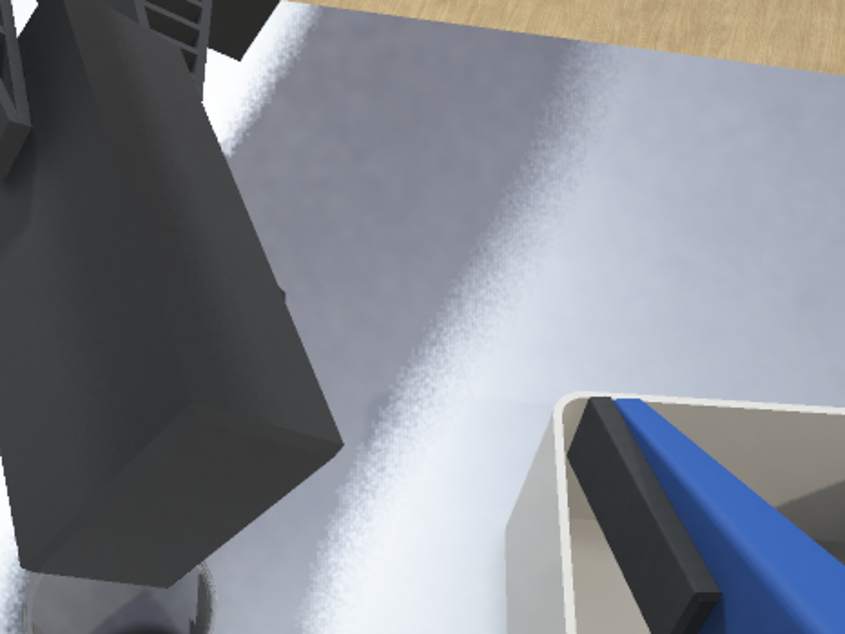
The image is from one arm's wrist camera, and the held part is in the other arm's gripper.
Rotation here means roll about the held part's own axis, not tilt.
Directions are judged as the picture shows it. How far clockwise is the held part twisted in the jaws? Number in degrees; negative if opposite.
6.0
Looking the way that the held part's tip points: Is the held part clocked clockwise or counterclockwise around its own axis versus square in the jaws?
Counterclockwise
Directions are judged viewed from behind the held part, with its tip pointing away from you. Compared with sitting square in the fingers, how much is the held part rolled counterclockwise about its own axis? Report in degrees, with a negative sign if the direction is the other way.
6.0
